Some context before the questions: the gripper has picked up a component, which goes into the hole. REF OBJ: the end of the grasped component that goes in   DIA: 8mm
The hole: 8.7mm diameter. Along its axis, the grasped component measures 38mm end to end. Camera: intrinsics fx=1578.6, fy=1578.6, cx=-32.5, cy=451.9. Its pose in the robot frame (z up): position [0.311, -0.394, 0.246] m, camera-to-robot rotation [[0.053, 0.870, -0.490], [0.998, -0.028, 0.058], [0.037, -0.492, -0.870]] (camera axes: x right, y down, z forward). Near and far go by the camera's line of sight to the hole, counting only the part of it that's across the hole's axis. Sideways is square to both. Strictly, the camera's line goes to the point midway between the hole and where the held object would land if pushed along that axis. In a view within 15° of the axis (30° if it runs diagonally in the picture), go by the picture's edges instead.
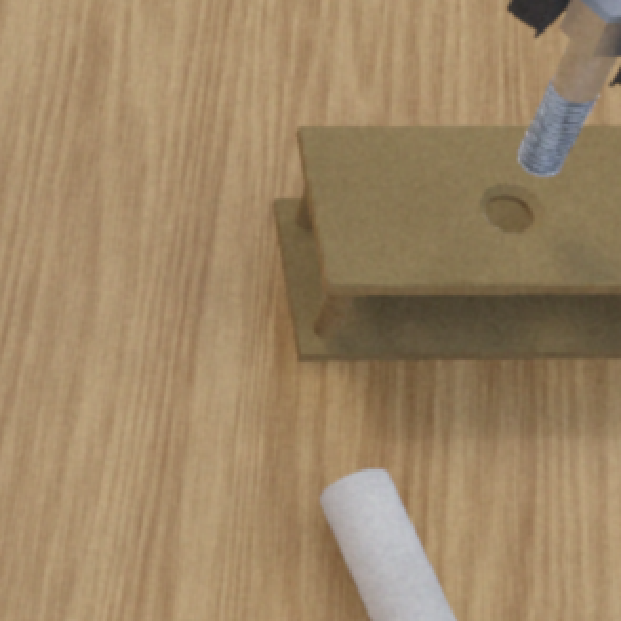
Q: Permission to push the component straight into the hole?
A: Yes. It's lined up and straight, so slide it straight in.

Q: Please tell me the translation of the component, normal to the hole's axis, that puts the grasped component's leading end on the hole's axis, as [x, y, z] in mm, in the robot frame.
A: [-0.1, -0.1, 0.0]

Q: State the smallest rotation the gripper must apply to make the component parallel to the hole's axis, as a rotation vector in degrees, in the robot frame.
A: [-1, 2, 0]

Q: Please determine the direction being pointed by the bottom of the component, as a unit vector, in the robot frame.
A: [0.03, 0.01, -1.00]

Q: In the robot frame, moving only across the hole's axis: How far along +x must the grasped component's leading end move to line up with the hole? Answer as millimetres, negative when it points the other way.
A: -0.1

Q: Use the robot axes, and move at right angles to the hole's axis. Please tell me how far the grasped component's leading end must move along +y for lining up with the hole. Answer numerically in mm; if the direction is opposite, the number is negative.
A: -0.1
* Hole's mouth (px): (512, 209)
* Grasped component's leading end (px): (539, 160)
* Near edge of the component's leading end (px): (531, 175)
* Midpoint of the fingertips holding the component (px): (596, 37)
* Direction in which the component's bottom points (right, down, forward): [-0.02, 0.52, 0.85]
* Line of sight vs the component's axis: 46.0°
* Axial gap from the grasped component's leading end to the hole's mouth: 13.4 mm
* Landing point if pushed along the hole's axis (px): (512, 209)
